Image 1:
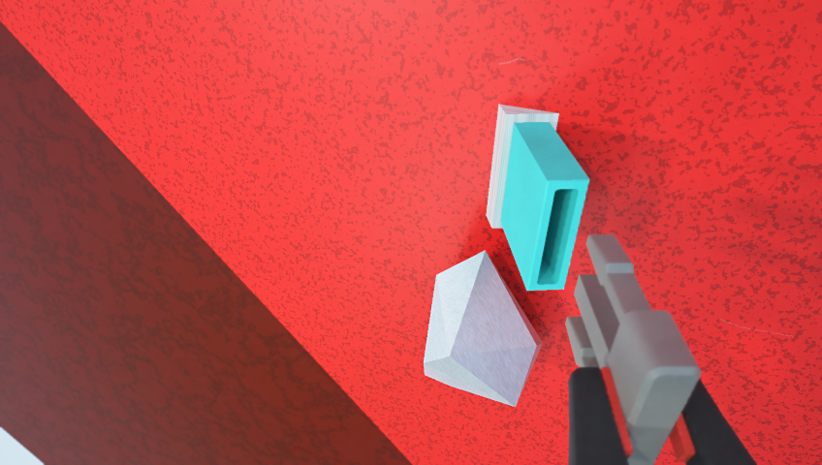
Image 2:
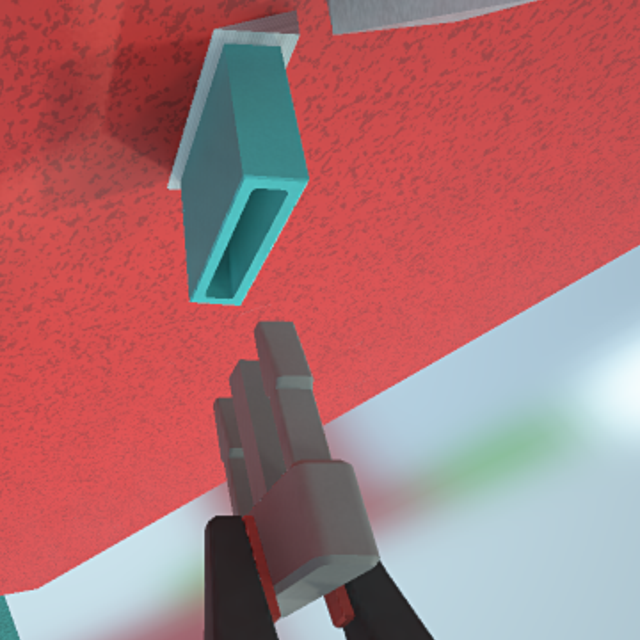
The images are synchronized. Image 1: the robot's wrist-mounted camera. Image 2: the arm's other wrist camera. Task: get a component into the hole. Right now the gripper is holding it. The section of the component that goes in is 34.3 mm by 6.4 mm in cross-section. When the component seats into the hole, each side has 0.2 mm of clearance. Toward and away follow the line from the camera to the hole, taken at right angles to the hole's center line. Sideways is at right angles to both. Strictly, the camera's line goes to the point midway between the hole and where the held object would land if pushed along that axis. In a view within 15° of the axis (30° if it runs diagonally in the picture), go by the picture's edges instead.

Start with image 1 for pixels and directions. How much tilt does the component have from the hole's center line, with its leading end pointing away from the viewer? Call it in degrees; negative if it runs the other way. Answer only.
0
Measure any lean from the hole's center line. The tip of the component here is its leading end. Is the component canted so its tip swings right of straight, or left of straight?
Right
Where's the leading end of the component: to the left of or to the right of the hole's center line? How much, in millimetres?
right, 2.2 mm
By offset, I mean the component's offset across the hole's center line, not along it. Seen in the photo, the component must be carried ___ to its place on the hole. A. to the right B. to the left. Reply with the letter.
B
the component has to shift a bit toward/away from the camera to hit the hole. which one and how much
away, 4.4 mm
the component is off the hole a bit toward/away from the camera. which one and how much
toward, 4.4 mm
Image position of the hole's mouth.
[556, 239]
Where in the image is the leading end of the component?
[588, 282]
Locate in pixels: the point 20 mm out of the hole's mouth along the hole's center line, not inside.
[578, 283]
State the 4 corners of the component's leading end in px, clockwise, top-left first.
[588, 234], [615, 234], [588, 325], [564, 325]
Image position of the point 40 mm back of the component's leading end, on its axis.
[643, 423]
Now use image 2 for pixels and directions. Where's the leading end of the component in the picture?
[249, 367]
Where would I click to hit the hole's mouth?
[241, 249]
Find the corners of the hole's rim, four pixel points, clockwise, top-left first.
[252, 187], [290, 190], [232, 299], [203, 297]
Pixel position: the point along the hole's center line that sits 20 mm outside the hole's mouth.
[252, 329]
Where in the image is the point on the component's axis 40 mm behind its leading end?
[296, 577]
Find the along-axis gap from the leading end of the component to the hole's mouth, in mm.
25.6 mm
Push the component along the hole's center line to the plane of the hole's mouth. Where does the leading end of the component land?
[236, 264]
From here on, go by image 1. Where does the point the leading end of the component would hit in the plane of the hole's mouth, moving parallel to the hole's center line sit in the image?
[558, 226]
